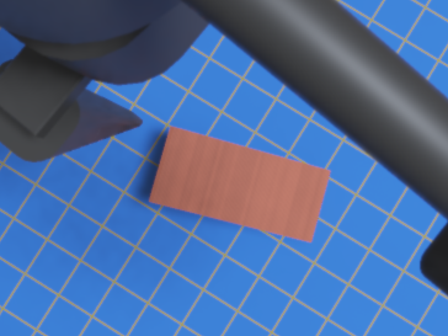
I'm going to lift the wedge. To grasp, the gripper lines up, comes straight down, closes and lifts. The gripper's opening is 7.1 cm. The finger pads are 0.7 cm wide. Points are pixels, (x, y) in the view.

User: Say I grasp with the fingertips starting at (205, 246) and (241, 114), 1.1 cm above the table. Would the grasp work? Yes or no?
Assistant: Yes
